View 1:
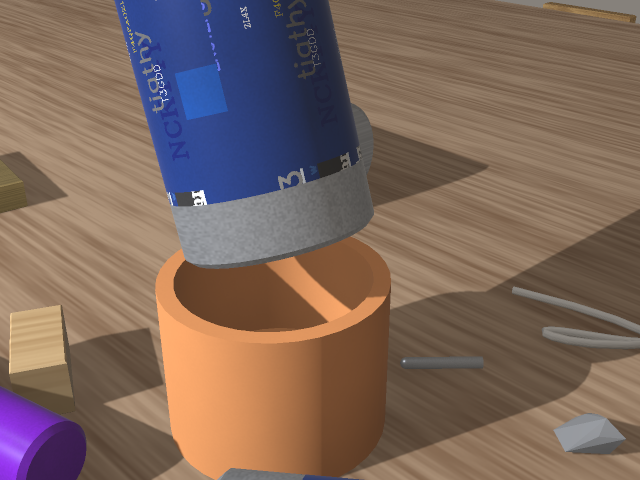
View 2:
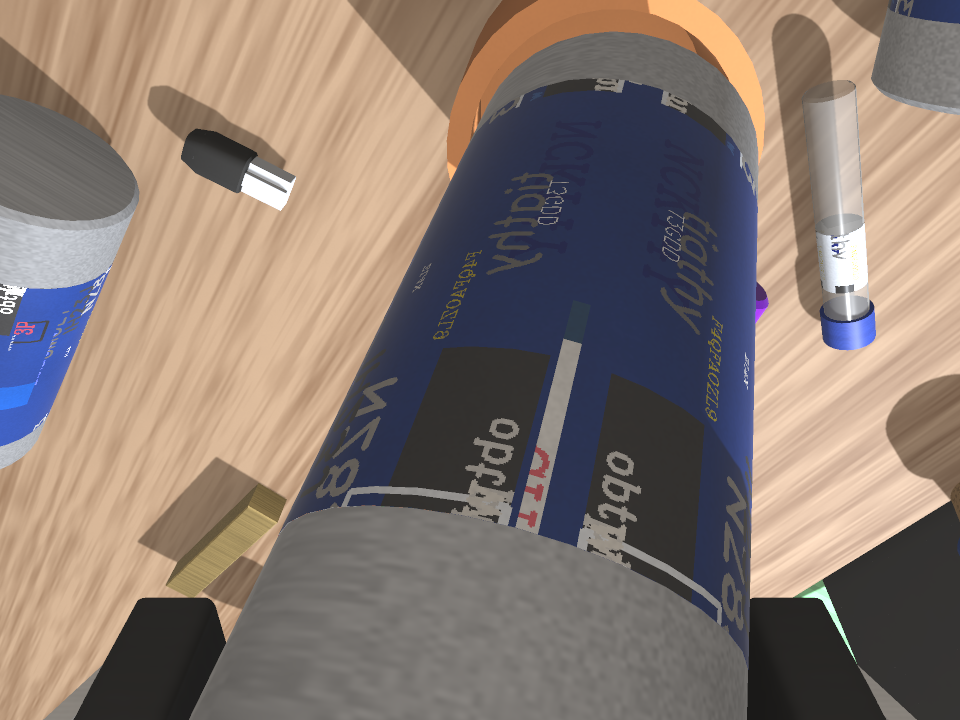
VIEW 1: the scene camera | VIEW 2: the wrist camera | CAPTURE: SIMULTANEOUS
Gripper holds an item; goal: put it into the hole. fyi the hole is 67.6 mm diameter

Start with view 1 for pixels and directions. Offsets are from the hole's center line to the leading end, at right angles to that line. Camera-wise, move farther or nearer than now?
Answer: Farther
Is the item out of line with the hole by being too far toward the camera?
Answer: Yes
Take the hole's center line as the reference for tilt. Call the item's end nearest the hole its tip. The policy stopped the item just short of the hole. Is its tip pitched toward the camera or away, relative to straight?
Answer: Its tip is pitched toward the camera.
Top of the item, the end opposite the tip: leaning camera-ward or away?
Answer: Away
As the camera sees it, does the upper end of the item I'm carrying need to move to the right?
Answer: Yes
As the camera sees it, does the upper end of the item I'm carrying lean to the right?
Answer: No
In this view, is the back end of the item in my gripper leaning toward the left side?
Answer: Yes
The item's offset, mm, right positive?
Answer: 3 mm
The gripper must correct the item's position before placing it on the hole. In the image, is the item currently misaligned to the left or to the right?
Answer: To the right
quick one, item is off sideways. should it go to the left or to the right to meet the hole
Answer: to the left
